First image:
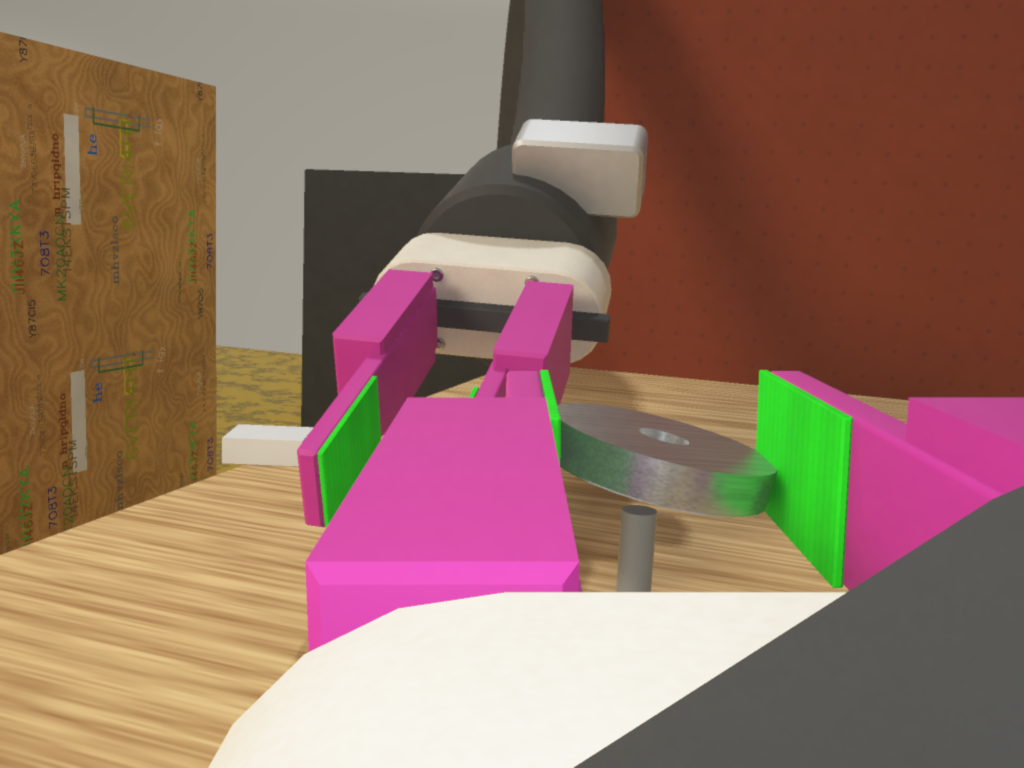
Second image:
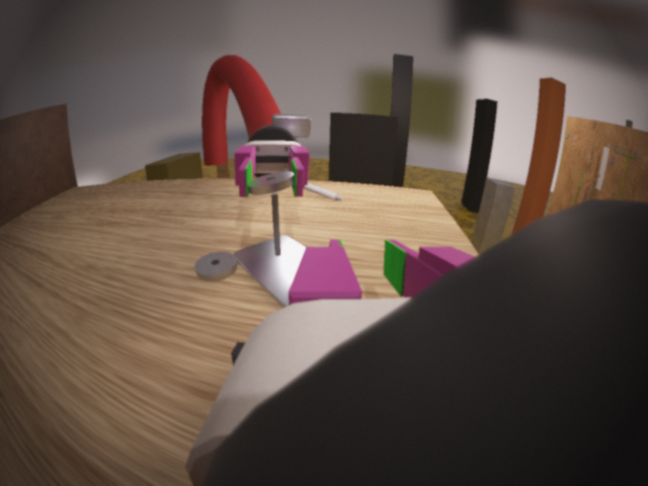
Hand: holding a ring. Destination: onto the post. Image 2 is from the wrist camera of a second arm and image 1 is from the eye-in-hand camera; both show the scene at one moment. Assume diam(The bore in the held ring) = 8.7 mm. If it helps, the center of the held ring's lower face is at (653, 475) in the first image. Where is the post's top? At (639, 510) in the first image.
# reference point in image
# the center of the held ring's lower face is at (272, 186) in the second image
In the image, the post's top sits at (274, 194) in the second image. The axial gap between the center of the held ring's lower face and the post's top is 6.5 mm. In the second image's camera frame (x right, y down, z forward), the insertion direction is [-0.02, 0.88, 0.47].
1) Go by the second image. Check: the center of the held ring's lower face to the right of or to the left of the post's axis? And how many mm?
left, 1.7 mm
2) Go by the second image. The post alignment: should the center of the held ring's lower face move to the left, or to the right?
right
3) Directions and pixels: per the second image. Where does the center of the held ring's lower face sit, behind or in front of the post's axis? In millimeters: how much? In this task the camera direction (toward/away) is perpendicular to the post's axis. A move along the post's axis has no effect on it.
behind, 1.1 mm
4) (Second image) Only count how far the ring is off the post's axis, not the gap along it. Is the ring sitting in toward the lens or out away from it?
out
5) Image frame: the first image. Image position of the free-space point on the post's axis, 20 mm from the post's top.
(648, 395)
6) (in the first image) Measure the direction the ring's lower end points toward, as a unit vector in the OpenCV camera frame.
[-0.23, 0.96, 0.17]
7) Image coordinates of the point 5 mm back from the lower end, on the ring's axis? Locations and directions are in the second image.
(270, 181)
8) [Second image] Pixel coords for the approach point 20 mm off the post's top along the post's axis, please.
(273, 170)
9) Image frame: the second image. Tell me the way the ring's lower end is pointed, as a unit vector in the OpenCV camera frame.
[0.15, 0.86, 0.49]
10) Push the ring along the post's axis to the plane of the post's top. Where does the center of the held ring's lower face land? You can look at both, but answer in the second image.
(272, 194)
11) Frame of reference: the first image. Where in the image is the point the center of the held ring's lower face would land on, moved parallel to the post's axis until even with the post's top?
(650, 512)
